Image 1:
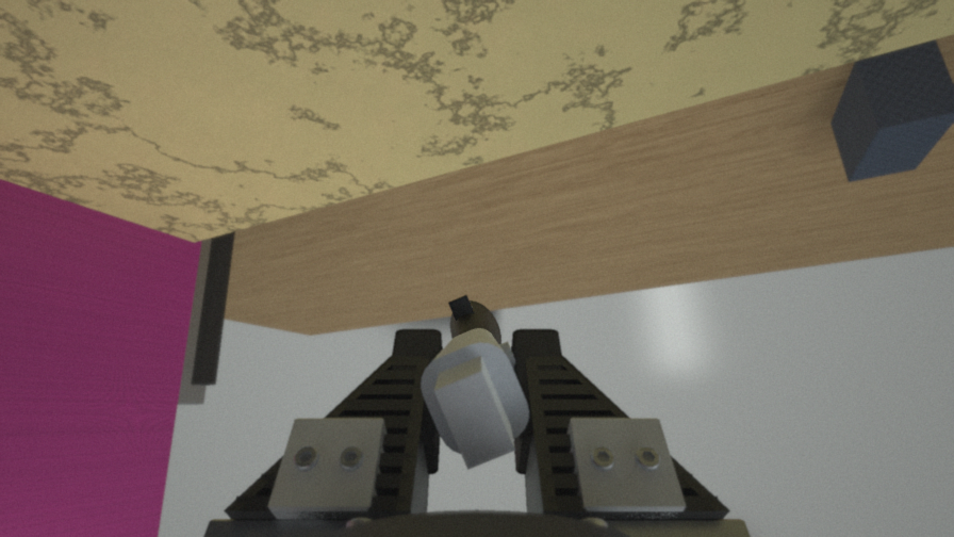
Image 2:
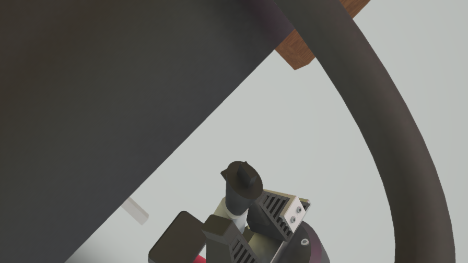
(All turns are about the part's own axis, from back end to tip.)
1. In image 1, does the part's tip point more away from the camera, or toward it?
away

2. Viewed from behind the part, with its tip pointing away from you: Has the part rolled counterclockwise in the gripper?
yes
